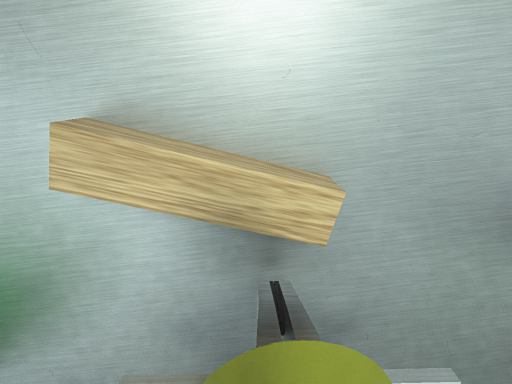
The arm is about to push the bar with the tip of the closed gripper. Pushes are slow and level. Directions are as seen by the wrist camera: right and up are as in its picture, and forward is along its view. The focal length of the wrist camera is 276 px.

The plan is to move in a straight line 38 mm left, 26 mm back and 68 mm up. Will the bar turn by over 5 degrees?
Yes

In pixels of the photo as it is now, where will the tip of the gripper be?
(195, 159)

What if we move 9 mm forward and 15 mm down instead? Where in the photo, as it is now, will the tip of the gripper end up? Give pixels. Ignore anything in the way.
(272, 308)

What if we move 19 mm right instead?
(307, 287)

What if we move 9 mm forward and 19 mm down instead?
(272, 313)
